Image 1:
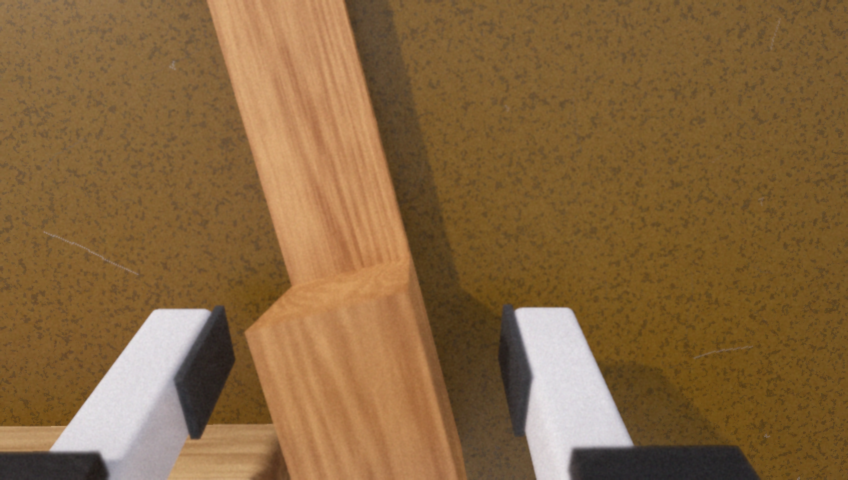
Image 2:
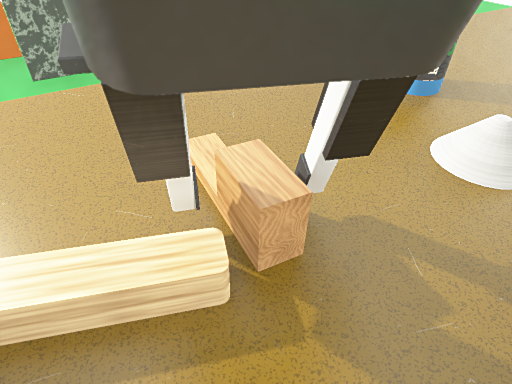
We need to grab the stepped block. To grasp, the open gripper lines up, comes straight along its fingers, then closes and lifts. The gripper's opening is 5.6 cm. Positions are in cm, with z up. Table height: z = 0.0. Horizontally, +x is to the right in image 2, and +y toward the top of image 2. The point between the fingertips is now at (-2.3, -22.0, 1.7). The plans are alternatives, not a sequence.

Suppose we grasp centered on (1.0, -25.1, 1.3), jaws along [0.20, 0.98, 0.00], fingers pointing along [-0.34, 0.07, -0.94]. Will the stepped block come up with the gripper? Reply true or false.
false

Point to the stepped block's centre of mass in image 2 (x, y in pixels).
(246, 192)

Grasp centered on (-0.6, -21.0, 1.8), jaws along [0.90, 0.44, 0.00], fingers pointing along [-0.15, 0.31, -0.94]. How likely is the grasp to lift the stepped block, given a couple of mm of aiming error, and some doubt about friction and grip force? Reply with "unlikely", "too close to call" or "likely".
unlikely

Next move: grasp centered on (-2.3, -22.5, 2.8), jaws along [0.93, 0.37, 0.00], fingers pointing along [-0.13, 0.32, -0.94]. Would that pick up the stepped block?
Yes.

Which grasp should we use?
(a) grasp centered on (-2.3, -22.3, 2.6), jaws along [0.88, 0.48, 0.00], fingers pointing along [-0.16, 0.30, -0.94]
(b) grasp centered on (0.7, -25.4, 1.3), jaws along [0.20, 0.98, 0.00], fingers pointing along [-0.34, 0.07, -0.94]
(a)

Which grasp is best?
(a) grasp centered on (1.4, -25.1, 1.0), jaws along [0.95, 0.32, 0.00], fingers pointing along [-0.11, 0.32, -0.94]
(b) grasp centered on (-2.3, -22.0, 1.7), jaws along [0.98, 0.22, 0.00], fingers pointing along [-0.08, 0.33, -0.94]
(b)

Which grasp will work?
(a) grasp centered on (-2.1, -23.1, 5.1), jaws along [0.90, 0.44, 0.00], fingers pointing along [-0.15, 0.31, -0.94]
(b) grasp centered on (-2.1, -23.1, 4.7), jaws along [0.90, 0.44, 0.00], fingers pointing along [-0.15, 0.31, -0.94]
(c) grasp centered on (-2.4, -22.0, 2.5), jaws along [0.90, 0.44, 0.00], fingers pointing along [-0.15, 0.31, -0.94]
(c)
